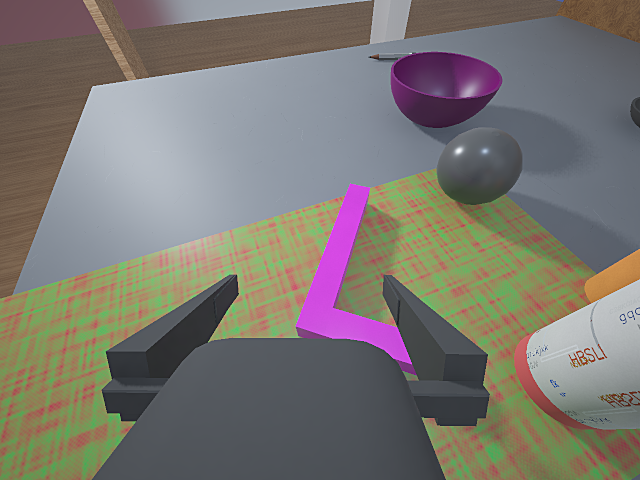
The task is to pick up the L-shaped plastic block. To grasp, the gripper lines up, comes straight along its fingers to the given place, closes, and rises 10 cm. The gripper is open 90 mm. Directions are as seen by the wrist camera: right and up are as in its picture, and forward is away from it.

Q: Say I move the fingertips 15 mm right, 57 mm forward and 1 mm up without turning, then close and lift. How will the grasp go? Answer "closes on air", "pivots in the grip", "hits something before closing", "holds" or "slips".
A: holds

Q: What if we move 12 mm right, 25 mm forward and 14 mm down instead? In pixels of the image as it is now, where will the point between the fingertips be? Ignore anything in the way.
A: (328, 298)

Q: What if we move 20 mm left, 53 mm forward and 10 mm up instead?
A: (287, 261)
